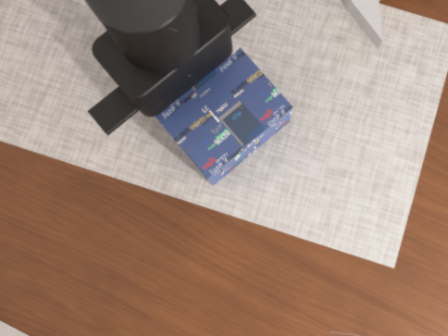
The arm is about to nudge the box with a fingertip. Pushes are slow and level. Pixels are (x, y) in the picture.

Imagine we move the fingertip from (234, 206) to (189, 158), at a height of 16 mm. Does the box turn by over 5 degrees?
Yes.
